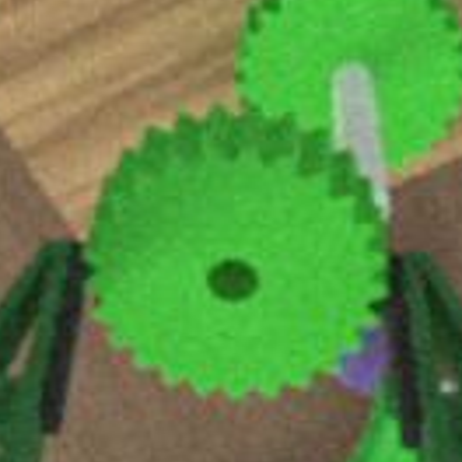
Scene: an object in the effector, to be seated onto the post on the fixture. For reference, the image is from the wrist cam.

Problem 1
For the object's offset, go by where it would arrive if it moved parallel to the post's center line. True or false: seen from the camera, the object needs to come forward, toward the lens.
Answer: False

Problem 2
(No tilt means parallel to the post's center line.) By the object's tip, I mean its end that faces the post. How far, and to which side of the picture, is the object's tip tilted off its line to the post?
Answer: 2° to the right

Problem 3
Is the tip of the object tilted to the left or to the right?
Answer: The tip is tilted to the right.

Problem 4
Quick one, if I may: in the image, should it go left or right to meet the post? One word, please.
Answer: right

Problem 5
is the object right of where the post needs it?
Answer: no
